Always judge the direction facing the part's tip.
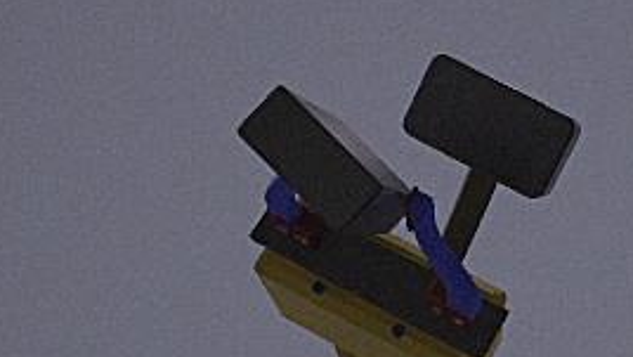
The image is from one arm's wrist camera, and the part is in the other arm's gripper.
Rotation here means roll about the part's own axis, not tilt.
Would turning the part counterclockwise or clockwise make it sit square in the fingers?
Counterclockwise
